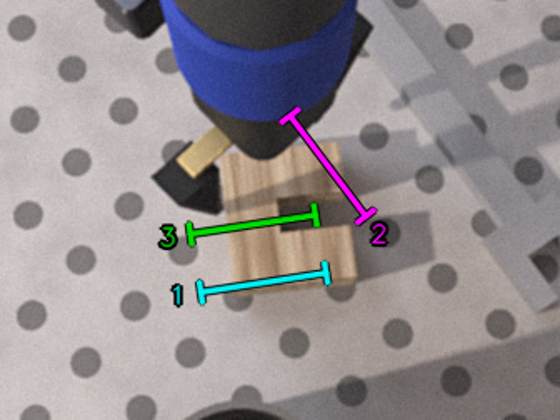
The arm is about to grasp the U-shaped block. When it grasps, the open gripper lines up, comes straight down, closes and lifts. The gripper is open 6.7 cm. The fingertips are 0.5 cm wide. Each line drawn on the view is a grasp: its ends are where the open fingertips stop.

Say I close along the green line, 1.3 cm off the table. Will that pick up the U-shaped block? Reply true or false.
true
